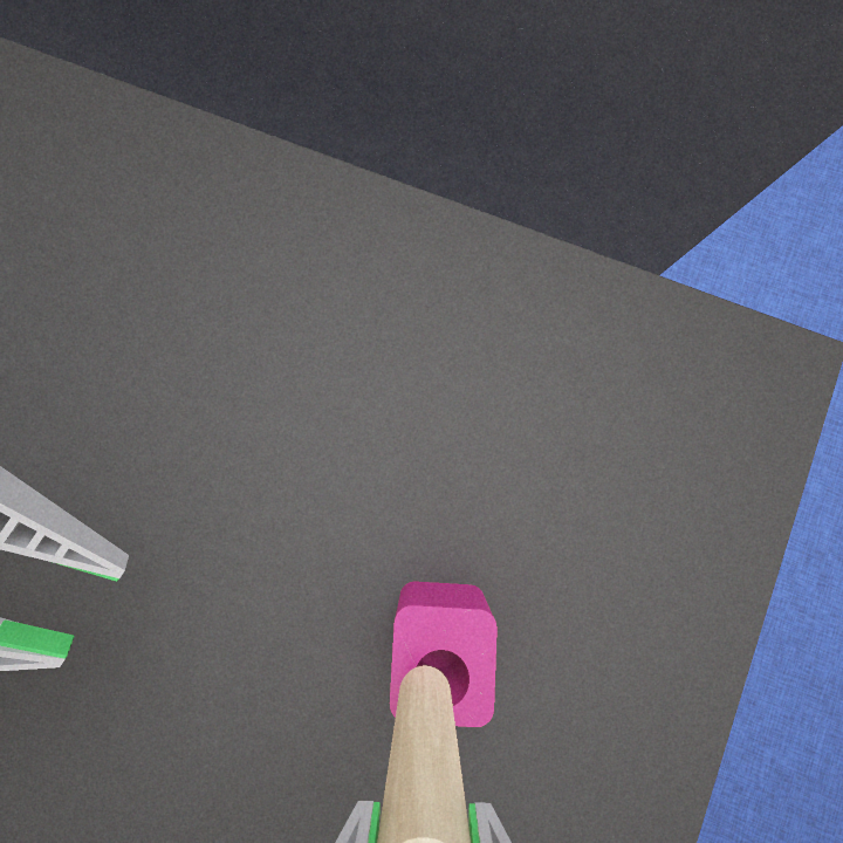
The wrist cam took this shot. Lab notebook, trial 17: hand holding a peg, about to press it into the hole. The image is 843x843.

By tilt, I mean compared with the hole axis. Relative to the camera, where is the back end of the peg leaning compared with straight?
Toward the camera
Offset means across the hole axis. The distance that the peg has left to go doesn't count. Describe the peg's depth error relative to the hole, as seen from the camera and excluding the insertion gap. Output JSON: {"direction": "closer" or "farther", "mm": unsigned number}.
{"direction": "farther", "mm": 2}
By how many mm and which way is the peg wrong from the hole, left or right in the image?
8 mm left
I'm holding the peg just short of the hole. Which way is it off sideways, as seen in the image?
Left.
